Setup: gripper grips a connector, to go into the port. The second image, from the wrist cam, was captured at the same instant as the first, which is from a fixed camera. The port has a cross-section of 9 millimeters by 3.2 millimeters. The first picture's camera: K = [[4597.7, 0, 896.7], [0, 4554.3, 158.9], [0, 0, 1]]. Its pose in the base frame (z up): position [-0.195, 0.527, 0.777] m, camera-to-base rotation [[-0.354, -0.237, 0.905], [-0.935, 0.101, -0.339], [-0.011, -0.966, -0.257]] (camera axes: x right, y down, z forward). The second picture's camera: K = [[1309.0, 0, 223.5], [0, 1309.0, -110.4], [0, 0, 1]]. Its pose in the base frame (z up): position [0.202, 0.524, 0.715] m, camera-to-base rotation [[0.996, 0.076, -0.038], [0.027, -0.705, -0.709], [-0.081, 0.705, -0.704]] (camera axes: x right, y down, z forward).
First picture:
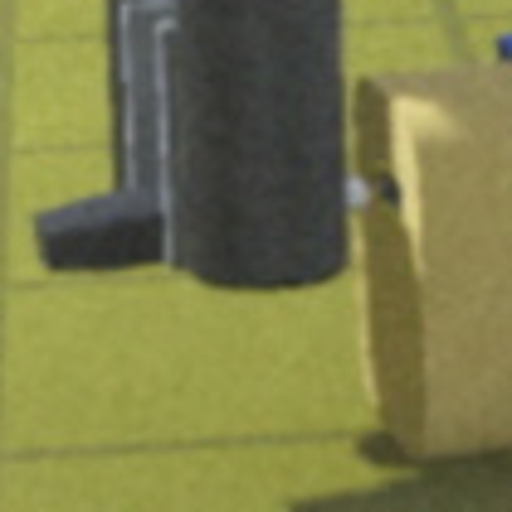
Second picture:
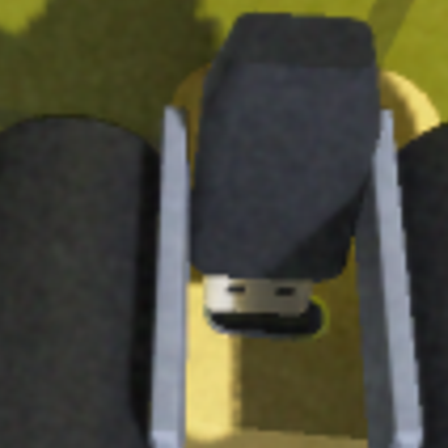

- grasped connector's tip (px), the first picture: (361, 191)
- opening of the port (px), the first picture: (391, 190)
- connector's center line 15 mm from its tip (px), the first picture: (198, 217)
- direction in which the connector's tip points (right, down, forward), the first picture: [0.95, -0.16, 0.27]
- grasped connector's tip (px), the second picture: (255, 299)
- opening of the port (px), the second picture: (266, 313)
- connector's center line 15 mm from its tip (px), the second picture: (277, 180)
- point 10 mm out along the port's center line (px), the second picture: (273, 248)
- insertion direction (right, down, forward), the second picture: [-0.03, 0.71, 0.71]
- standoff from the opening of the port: 3.1 mm
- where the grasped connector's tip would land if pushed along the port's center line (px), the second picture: (254, 318)
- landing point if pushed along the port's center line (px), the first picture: (393, 187)
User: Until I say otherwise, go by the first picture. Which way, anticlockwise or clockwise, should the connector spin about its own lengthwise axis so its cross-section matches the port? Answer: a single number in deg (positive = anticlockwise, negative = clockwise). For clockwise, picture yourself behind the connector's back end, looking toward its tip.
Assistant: -4.3
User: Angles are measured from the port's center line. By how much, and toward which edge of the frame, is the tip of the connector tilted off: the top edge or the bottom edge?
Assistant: 3.3° toward the top edge
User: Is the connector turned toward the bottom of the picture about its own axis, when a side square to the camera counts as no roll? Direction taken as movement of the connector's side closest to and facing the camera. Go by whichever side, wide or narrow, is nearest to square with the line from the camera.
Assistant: yes
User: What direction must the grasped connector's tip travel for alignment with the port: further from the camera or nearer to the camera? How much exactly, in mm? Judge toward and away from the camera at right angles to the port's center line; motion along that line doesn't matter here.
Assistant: 1.0 mm further
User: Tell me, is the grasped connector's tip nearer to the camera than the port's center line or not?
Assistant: yes
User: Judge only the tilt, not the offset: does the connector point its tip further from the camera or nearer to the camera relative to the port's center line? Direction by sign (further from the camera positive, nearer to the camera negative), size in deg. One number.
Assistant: -4.1
